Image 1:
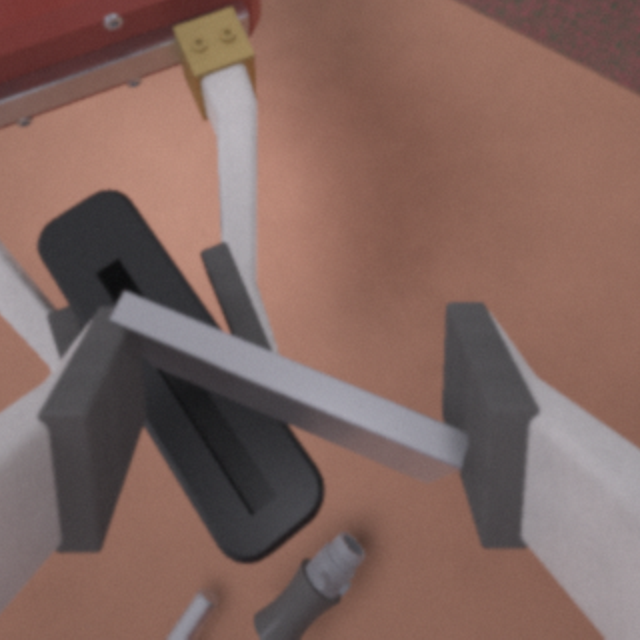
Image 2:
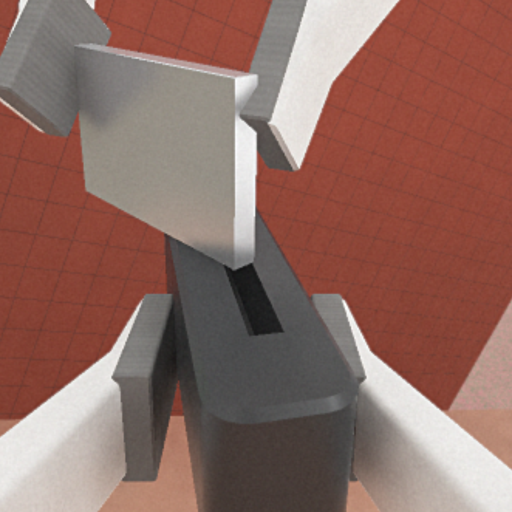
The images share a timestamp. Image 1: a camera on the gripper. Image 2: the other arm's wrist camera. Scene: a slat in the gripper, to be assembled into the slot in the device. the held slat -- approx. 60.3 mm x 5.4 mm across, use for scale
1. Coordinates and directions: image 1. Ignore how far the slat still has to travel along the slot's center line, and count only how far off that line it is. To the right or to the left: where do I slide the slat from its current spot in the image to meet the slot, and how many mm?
To the left, 23.0 mm

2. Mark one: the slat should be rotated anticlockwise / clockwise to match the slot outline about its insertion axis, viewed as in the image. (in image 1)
clockwise

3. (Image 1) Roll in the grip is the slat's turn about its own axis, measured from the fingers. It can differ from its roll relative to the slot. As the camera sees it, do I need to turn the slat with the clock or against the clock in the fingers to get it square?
against

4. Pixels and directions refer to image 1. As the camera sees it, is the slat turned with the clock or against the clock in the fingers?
with

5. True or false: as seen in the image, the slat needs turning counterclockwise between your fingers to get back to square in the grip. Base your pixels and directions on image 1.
True

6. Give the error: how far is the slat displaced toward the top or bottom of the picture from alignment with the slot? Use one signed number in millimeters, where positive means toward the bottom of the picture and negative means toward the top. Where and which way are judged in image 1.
+6.6 mm

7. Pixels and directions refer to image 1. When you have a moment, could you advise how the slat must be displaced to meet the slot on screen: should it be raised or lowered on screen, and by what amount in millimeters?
Raised, 6.6 mm

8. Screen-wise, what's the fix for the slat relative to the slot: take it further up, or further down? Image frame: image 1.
Take it further up on the screen.
